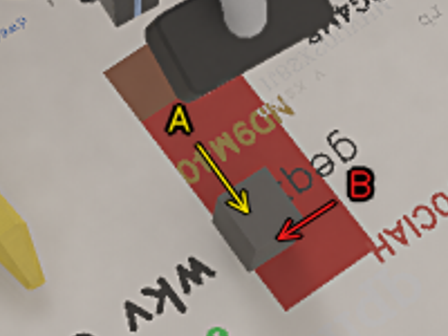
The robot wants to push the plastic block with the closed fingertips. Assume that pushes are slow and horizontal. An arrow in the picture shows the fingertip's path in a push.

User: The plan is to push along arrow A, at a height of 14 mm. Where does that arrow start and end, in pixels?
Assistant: From [198, 145] to [246, 211]

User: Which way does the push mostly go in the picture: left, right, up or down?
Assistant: down

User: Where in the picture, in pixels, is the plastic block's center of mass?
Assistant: [256, 220]

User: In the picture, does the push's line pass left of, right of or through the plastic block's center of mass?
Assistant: Through it

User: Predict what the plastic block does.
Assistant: It slides along with almost no turn.
